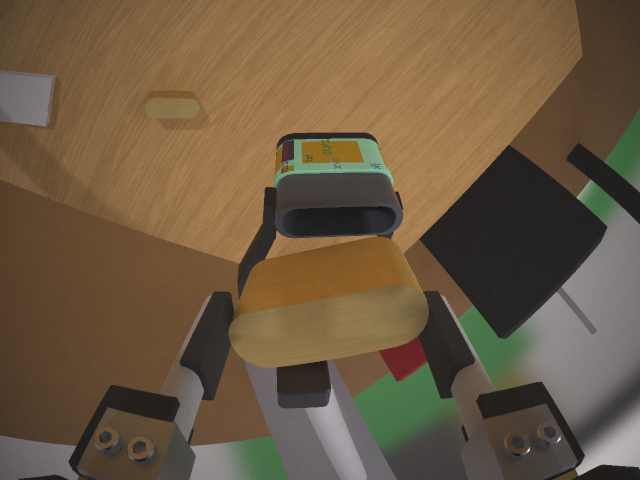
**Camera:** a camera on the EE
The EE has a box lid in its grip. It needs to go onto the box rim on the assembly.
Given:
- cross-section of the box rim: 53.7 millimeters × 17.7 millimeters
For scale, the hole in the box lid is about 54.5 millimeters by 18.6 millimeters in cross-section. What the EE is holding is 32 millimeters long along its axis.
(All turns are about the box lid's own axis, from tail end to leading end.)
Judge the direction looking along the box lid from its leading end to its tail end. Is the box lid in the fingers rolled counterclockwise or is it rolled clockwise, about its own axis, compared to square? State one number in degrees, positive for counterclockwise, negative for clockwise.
-13

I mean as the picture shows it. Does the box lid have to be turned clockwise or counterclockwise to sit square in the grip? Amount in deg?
Clockwise, 13°
